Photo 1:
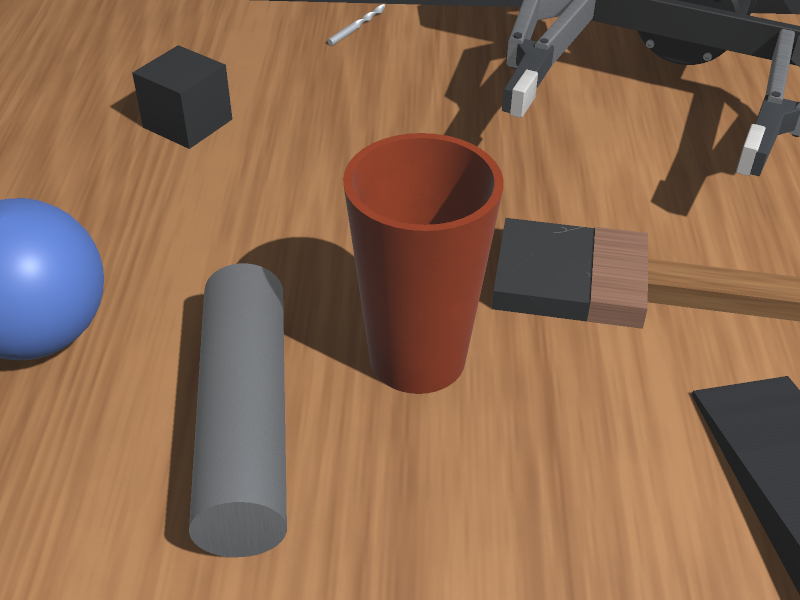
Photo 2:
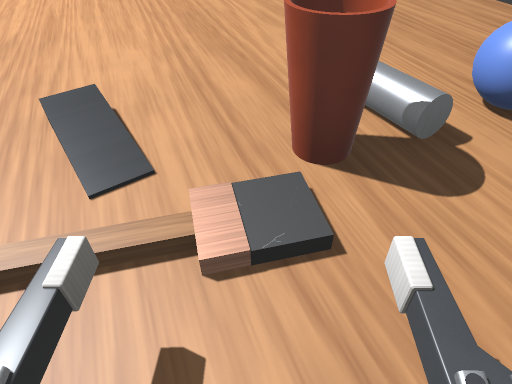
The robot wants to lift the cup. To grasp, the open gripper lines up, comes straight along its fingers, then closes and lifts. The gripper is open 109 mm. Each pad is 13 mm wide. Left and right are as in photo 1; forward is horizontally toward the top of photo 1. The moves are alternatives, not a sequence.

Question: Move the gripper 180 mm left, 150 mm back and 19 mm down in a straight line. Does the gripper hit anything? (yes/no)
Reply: yes

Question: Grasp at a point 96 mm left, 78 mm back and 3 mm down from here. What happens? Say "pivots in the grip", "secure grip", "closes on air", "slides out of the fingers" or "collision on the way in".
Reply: closes on air

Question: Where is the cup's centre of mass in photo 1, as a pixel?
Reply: (420, 277)
